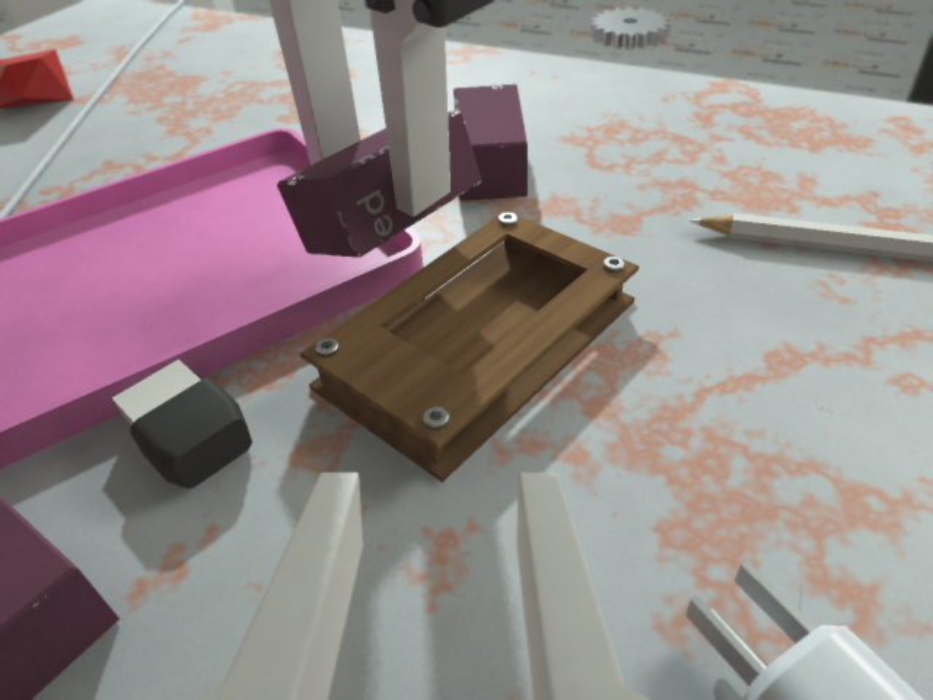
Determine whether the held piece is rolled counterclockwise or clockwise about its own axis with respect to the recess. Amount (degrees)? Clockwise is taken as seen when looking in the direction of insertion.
1° counterclockwise
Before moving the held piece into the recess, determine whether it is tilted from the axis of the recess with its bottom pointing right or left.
right
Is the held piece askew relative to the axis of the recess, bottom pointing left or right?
right
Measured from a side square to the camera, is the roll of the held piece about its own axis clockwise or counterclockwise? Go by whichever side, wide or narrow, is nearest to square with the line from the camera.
counterclockwise
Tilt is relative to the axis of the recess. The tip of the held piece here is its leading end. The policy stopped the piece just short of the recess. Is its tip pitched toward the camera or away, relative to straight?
Its tip is pitched toward the camera.
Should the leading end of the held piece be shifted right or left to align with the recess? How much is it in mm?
24 mm right
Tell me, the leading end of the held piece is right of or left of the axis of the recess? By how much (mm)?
24 mm left
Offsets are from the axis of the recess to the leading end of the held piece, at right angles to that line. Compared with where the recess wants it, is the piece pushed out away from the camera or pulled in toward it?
Pushed out
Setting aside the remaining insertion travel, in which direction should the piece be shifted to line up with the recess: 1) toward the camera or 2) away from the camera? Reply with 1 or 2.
1
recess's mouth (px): (486, 296)
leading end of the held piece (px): (397, 218)
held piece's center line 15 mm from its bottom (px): (379, 170)
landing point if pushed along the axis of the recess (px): (402, 254)
